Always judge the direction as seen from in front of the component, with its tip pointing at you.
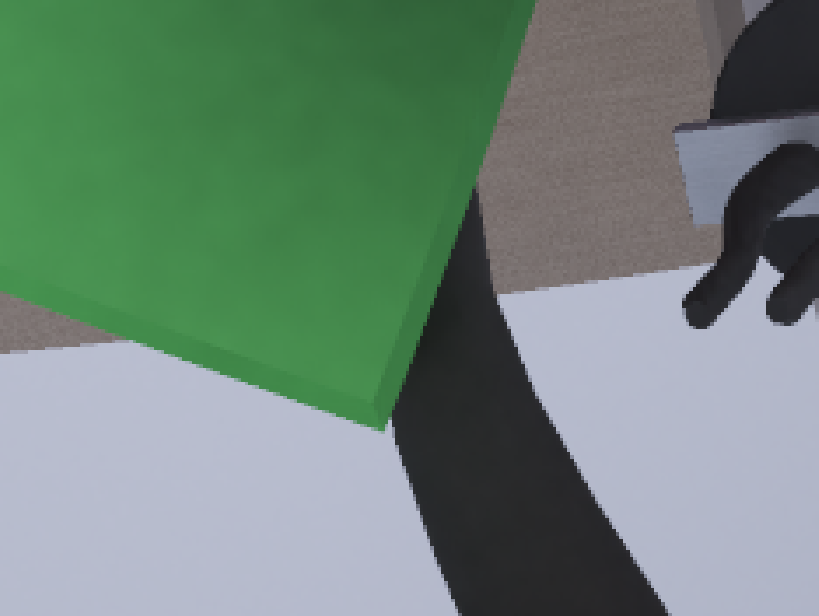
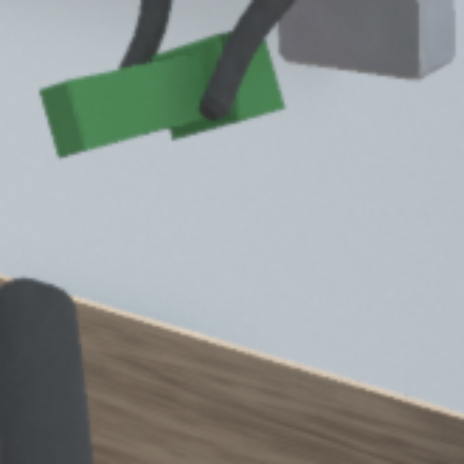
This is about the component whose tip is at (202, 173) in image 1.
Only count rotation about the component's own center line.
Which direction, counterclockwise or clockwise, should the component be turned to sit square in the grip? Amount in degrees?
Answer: clockwise, 19°
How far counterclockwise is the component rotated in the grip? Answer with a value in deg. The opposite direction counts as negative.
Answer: +19
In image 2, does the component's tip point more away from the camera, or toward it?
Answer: toward
